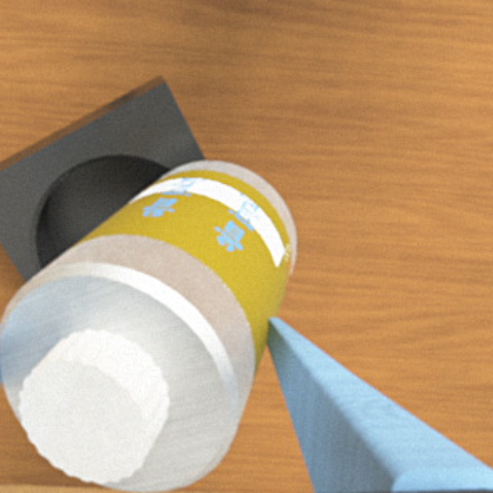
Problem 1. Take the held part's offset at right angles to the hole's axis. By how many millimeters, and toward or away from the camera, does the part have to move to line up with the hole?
2 mm away from the camera.
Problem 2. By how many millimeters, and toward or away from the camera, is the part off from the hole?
2 mm toward the camera.
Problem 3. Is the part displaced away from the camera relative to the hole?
No
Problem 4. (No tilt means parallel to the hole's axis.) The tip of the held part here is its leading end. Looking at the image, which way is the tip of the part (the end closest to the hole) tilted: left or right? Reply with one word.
right
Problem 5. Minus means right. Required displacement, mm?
35 mm
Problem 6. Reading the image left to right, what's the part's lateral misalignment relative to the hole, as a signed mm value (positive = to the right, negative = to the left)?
+35 mm
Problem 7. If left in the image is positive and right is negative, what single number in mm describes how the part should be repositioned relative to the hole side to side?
+35 mm
